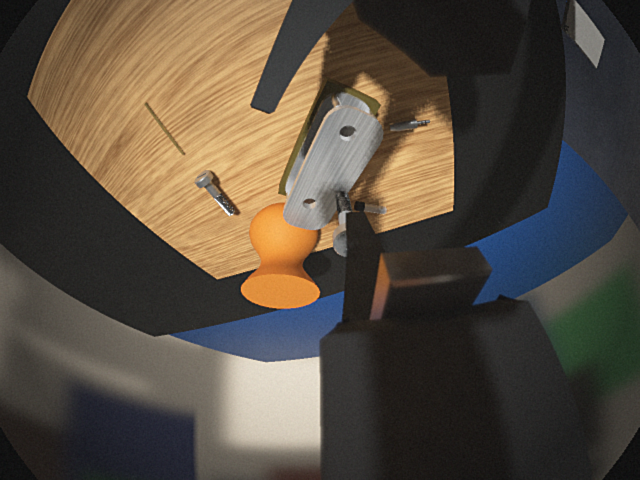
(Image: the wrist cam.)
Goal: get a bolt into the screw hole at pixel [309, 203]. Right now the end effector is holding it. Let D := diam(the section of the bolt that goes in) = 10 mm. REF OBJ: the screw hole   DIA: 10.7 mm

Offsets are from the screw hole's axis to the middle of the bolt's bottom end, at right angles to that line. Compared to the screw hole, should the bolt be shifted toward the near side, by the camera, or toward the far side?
Toward the far side, 7 mm.
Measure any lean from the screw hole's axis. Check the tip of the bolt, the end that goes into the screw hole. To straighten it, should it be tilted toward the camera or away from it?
Toward the camera
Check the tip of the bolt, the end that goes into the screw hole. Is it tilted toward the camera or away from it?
Away from it
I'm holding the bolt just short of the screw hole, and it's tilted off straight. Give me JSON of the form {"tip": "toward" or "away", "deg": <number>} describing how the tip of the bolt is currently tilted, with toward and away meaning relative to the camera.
{"tip": "away", "deg": 14}
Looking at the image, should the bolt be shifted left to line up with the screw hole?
Yes
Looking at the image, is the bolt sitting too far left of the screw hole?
No
